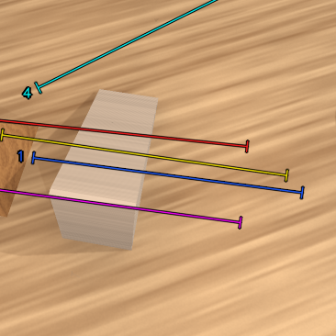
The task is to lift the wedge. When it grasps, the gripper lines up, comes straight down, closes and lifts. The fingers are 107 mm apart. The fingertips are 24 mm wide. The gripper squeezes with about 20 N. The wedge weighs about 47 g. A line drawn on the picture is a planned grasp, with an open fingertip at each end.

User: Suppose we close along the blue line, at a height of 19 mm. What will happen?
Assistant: It's held firmly, and lifts cleanly.
